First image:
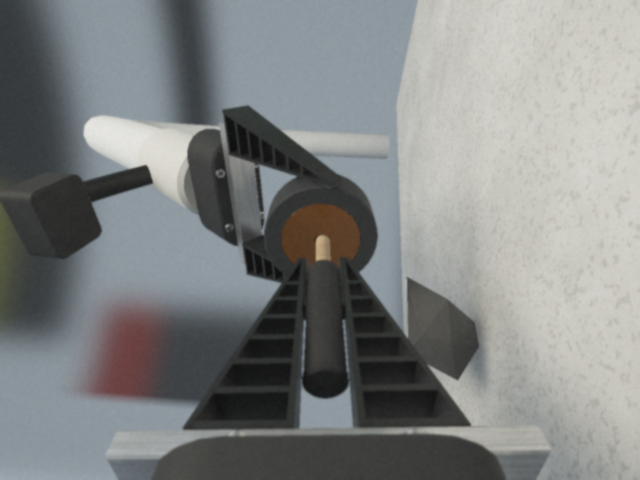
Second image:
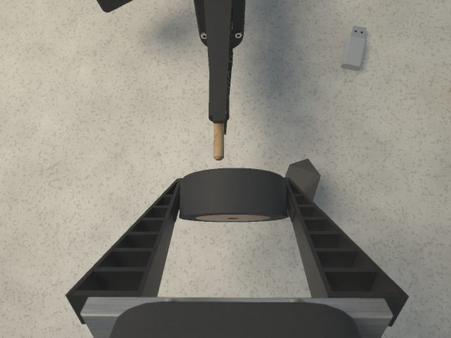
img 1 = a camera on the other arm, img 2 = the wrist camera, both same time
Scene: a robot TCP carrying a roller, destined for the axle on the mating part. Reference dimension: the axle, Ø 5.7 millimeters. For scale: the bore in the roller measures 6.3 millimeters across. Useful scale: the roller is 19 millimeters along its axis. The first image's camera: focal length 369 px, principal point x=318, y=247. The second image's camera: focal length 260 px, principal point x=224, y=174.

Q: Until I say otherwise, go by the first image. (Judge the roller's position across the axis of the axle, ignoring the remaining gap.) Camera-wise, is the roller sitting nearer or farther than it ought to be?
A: farther
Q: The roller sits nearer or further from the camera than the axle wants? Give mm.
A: Further, 7.4 mm.
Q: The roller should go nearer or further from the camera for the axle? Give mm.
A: Nearer, 7.4 mm.
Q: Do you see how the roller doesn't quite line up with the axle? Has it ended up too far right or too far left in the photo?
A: It's ended up too far left.
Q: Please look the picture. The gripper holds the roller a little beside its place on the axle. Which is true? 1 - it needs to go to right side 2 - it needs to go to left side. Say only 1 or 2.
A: 1
